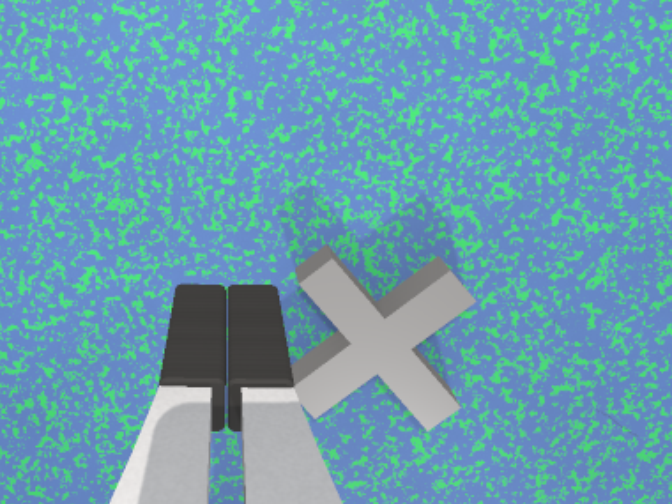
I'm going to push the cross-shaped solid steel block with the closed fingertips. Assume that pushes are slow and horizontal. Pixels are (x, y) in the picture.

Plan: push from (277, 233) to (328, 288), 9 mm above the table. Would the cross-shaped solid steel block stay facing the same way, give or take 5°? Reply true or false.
true
